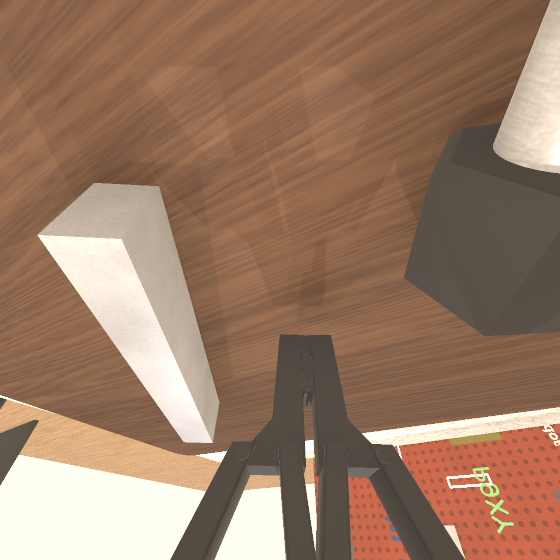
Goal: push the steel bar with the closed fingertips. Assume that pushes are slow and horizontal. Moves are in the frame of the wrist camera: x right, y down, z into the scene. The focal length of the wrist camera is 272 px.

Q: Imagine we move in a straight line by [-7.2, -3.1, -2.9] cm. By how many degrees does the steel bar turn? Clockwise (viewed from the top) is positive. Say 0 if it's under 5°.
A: -17

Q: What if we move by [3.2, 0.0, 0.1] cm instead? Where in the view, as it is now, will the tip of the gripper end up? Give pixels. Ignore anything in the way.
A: [375, 343]

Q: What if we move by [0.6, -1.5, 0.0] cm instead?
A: [318, 311]
